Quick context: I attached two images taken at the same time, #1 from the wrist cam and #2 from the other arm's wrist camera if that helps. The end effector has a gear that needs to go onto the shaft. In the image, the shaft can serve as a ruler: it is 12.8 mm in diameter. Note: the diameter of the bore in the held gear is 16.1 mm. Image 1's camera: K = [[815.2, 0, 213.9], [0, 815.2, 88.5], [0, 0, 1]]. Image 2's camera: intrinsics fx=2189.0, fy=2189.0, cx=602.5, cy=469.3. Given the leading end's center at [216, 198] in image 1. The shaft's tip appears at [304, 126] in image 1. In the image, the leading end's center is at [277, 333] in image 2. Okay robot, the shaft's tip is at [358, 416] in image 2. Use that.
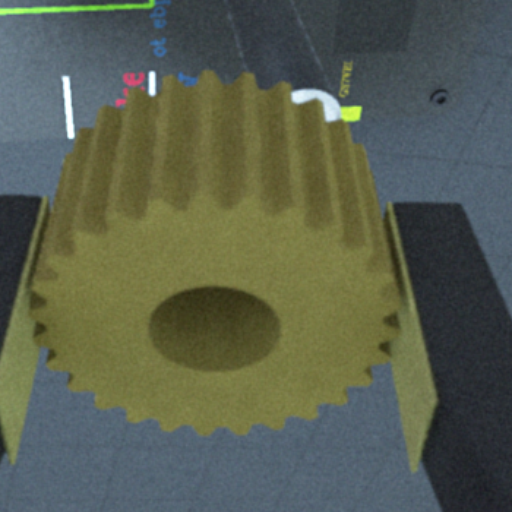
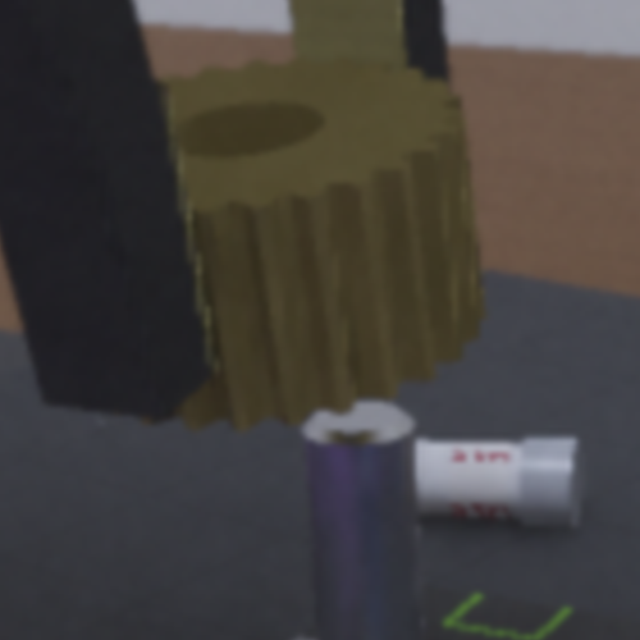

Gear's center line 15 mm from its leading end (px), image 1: [215, 279]
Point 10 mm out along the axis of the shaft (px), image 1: [319, 167]
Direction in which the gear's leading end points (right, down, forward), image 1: [0.01, -0.58, 0.81]
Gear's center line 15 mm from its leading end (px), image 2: [257, 202]
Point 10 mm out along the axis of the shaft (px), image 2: [353, 333]
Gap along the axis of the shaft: 15 mm
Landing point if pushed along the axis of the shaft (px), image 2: [287, 462]
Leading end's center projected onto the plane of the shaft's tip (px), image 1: [203, 135]
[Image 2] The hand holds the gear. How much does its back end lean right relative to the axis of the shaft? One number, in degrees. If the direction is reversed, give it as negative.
-4
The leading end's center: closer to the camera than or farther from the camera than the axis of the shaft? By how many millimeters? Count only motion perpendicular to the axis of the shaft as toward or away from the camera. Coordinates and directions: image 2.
14 mm closer
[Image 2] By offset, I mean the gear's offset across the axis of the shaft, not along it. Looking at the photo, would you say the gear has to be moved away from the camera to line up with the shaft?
Yes
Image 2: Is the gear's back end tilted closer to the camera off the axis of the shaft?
Yes
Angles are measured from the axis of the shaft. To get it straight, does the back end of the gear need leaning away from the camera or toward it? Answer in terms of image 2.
Away from the camera
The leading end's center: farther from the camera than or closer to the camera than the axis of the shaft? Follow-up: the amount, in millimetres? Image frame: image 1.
4 mm closer
